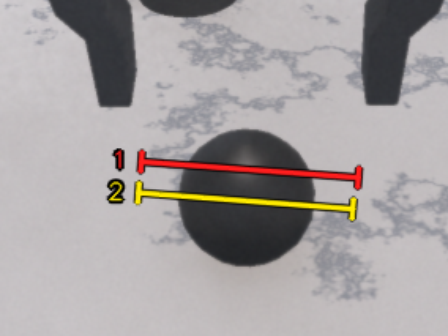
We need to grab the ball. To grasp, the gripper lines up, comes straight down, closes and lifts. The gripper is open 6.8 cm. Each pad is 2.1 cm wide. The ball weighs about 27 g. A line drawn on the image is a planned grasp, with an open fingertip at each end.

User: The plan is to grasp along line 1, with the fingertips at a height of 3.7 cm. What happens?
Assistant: It slips out of the fingers as they lift.
